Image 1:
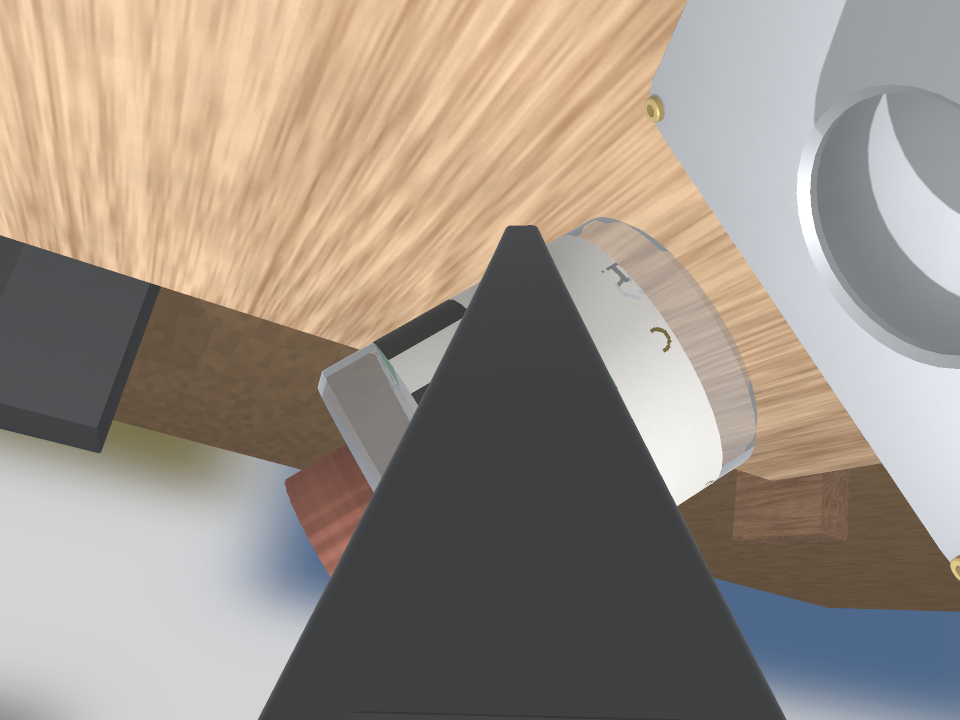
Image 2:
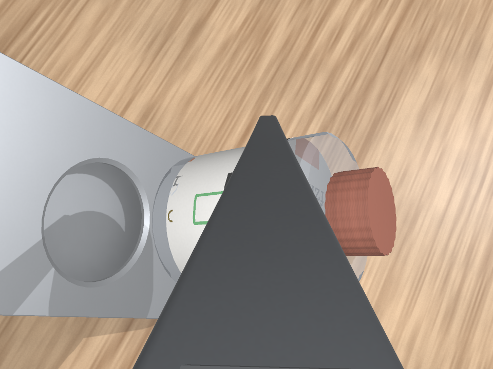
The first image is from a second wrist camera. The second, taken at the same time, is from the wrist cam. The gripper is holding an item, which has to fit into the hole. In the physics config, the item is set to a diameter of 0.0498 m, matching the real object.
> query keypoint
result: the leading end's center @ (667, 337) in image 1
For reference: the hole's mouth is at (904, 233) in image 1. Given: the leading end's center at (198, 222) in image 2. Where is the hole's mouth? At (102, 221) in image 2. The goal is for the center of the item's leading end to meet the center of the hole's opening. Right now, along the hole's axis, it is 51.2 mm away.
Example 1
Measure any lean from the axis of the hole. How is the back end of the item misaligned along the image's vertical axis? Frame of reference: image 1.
Tilted down
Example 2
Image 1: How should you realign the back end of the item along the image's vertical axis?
Tilt it up
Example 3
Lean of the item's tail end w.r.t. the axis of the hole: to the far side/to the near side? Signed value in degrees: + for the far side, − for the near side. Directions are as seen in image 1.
+4
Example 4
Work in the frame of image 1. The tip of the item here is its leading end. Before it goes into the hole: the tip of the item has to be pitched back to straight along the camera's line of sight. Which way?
Away from the lens
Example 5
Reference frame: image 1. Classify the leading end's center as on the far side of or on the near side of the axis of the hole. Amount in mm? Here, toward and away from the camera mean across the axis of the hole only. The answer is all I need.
3.1 mm to the far side
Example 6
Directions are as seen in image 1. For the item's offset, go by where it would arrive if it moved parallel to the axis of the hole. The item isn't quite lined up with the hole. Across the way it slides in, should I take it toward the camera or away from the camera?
toward
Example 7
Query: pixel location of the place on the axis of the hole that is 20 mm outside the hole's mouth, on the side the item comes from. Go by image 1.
(821, 274)
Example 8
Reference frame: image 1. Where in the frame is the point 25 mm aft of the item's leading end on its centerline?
(549, 408)
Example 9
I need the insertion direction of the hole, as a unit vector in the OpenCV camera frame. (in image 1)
[0.88, -0.41, 0.23]
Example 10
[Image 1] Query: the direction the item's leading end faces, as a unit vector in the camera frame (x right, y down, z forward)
[0.85, -0.50, 0.16]
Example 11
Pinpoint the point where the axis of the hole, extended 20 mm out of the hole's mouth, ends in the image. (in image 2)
(134, 224)
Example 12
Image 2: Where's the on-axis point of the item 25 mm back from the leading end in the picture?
(253, 219)
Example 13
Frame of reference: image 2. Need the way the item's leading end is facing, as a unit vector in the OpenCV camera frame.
[-0.81, 0.11, 0.57]
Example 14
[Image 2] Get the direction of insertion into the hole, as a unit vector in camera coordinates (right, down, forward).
[-0.84, 0.01, 0.54]
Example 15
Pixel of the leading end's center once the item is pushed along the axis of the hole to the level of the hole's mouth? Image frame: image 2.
(108, 217)
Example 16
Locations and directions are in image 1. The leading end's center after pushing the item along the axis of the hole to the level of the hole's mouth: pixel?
(888, 229)
